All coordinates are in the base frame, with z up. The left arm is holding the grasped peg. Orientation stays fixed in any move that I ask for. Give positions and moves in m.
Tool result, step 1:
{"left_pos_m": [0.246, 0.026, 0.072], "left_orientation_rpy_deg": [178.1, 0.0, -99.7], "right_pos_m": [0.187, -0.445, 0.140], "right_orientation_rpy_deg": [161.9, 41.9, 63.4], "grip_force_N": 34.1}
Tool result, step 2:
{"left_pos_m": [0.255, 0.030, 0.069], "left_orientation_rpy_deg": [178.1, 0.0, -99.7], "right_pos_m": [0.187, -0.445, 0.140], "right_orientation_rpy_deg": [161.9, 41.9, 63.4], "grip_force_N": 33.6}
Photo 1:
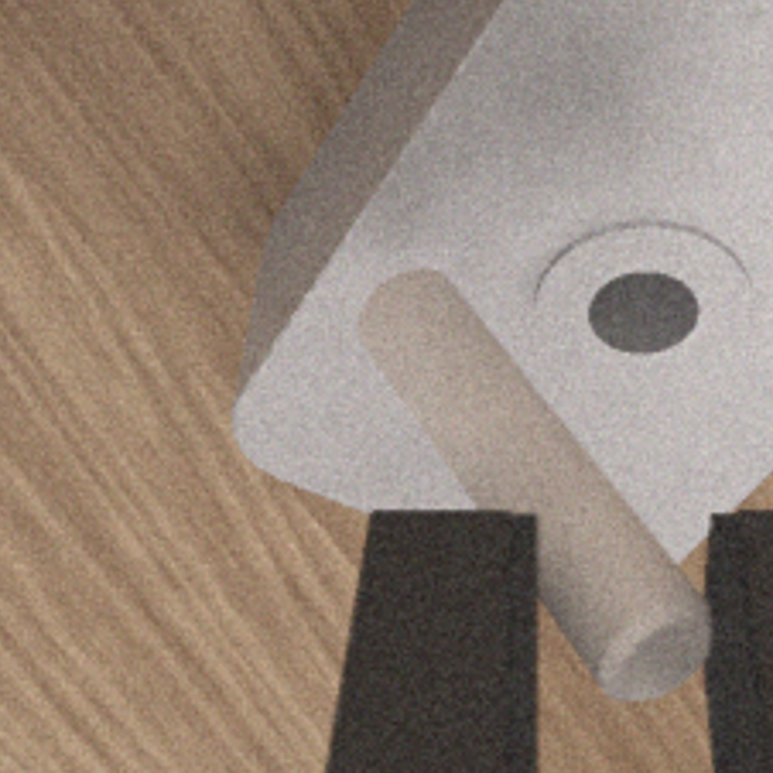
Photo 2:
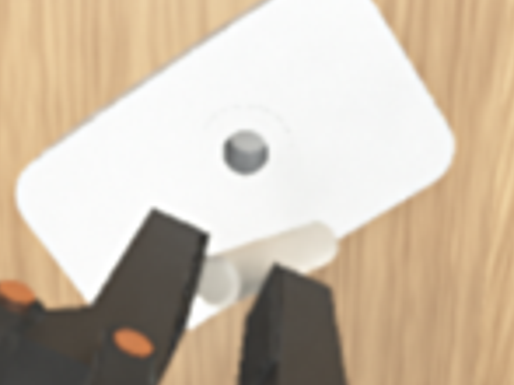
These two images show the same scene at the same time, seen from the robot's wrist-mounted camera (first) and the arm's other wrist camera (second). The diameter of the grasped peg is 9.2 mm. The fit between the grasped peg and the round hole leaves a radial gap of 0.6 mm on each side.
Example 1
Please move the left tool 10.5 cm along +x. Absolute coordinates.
[0.360, 0.030, 0.069]
